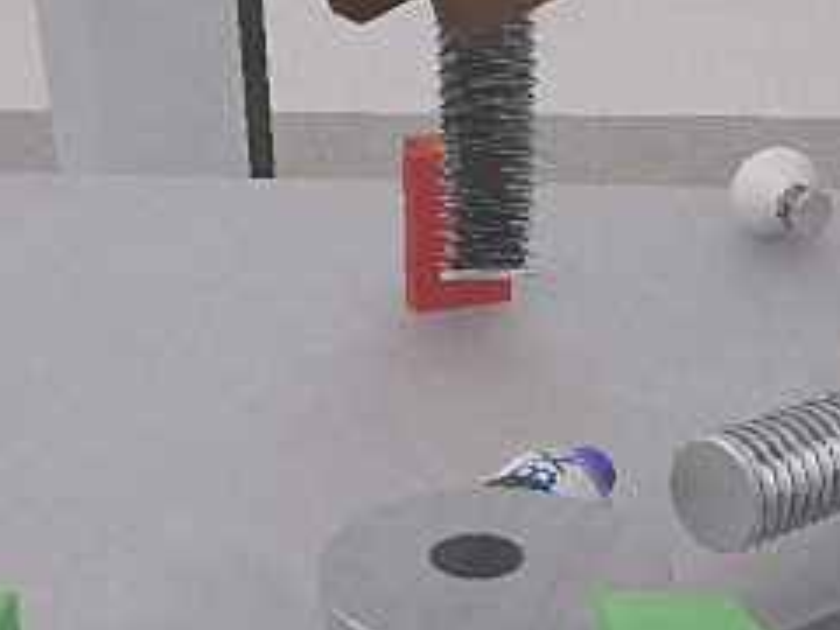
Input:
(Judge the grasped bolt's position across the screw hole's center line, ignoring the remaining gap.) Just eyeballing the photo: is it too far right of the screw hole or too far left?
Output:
It's too far right.

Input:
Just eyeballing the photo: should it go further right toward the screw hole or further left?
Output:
It should go further left.

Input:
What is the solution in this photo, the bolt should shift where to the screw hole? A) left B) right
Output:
A

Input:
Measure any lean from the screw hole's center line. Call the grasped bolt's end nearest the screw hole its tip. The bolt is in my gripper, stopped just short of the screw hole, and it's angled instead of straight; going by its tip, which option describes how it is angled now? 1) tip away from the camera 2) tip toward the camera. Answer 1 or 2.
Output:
2

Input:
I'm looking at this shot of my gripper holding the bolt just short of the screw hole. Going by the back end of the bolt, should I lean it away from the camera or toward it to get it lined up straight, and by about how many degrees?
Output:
Toward the camera, 17°
